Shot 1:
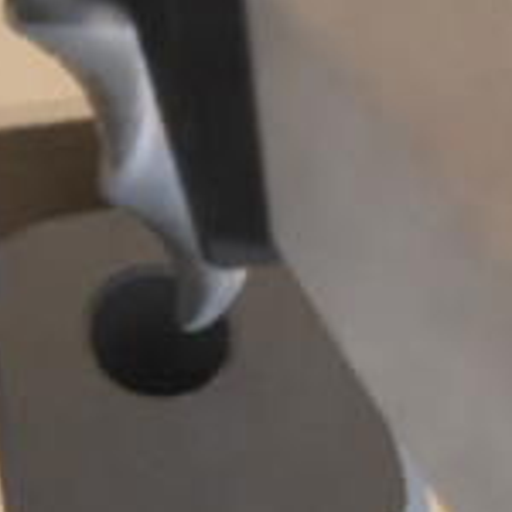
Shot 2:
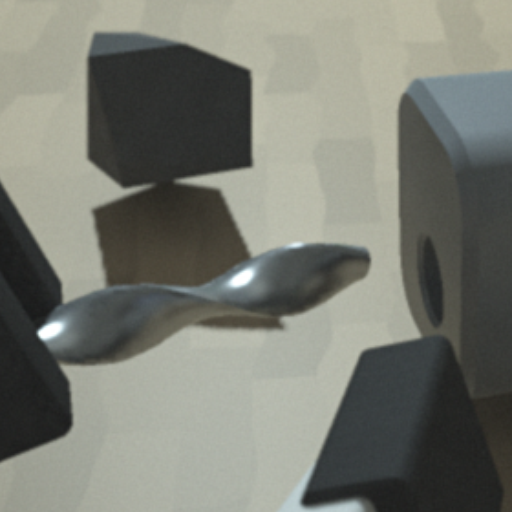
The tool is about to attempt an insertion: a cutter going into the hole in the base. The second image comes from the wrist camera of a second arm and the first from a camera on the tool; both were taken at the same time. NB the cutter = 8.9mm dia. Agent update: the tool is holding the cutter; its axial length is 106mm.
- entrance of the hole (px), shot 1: [158, 330]
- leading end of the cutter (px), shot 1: [212, 286]
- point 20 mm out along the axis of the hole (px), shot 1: [143, 200]
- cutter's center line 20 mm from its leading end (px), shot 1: [147, 155]
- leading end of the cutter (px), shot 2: [360, 263]
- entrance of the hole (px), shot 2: [429, 280]
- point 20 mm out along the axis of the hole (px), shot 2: [275, 302]
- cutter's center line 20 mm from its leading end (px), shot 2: [210, 300]
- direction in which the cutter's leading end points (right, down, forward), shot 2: [0.84, -0.27, 0.46]
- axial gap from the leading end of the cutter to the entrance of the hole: 8 mm
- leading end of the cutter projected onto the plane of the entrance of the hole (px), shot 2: [420, 255]
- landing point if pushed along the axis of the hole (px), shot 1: [216, 336]

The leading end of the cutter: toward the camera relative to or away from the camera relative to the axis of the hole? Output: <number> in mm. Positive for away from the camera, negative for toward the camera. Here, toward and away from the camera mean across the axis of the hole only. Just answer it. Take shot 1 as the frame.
-1

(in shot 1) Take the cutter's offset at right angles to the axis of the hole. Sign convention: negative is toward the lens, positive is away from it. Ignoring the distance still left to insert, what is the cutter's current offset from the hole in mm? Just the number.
-1

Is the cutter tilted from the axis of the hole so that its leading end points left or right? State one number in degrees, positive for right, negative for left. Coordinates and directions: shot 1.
11.2

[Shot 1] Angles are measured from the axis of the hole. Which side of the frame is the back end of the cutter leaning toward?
Left

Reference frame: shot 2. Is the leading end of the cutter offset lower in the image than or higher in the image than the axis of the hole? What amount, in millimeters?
3 mm higher

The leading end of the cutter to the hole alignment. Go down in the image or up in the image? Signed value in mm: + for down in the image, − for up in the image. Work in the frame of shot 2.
3
